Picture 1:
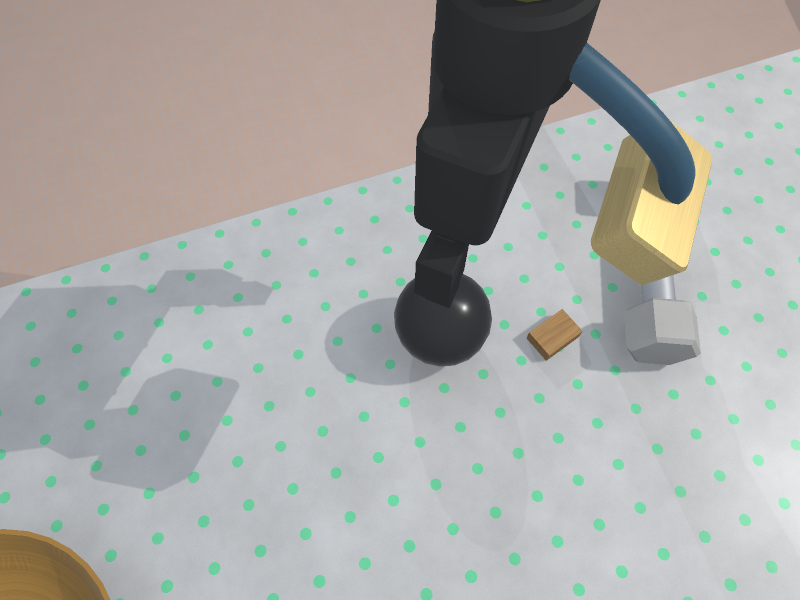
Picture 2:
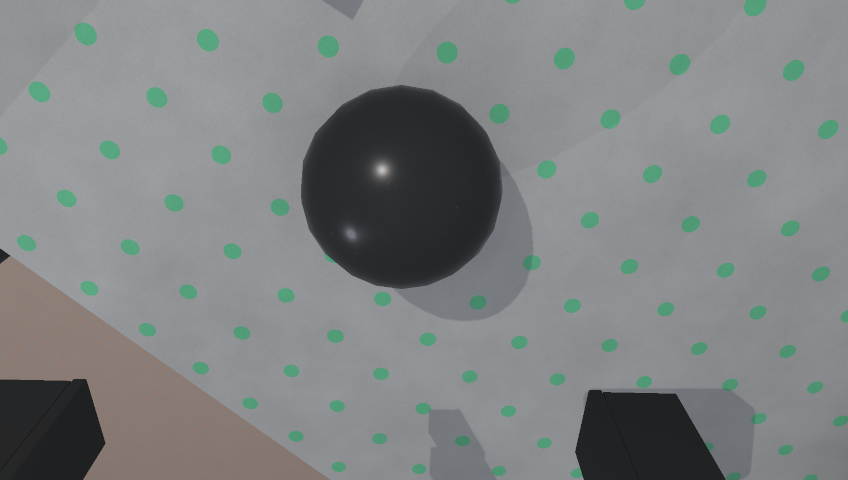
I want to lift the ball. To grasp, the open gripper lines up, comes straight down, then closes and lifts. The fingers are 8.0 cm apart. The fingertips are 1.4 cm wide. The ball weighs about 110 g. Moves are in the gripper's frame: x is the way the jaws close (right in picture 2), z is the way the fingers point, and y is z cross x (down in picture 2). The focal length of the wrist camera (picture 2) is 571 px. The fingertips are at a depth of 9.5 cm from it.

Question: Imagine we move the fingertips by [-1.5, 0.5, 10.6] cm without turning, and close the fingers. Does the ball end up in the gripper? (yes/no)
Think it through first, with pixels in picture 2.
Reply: Open fingertips: [214, 189] and [454, 196]
Their height above the table: 5.0 cm
Way in: a finger hits the ball at [458, 225].
Answer: no
